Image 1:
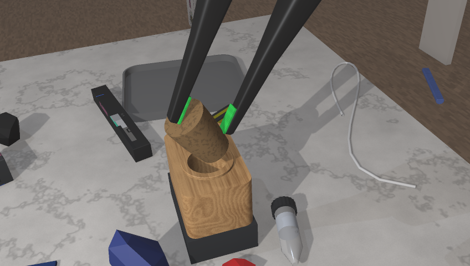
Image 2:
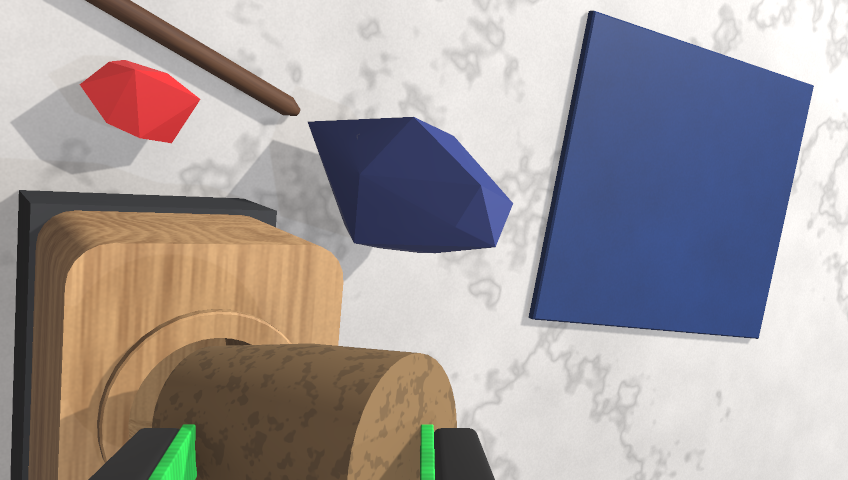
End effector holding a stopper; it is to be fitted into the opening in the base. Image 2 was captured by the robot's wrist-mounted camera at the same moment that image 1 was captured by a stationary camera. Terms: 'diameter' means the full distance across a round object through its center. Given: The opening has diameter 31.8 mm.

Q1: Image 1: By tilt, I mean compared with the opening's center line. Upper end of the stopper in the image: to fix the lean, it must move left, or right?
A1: right
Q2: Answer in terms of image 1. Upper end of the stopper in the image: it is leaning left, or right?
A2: left
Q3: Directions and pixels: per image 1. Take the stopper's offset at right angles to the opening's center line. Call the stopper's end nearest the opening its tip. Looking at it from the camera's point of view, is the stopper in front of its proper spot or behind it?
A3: front
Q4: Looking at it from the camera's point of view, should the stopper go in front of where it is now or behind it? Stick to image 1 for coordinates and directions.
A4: behind
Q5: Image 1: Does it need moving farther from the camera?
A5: Yes.
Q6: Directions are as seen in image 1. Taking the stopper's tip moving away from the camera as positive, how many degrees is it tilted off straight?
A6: 12°
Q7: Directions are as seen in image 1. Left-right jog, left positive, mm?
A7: 6.4 mm
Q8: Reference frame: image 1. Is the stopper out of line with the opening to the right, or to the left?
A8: right
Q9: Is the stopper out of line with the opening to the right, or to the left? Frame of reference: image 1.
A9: right
